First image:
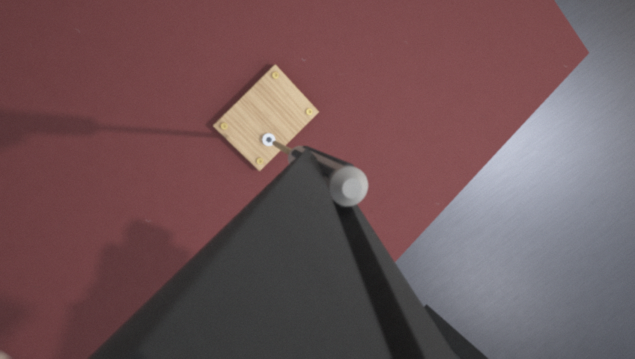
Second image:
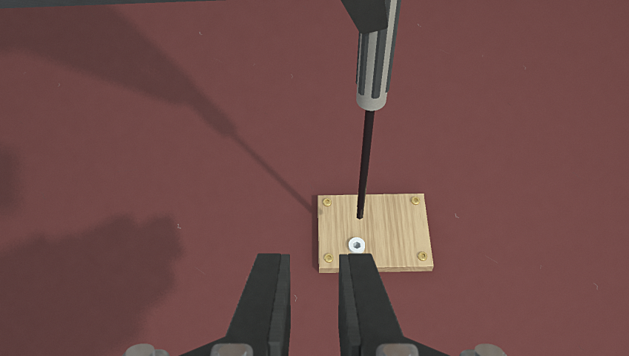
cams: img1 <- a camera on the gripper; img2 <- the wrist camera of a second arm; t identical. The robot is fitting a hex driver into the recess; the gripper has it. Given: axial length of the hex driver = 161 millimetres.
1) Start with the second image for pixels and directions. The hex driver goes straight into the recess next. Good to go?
Yes. It's lined up and straight, so push it straight in.
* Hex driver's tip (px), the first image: (274, 143)
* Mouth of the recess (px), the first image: (268, 139)
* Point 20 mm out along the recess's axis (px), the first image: (272, 141)
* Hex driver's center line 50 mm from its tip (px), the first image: (286, 150)
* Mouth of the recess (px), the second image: (356, 244)
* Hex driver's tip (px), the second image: (359, 216)
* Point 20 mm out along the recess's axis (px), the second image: (358, 227)
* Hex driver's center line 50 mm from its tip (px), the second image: (365, 158)
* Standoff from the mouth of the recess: 31 mm
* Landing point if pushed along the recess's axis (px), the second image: (356, 244)
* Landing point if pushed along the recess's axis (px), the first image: (268, 139)
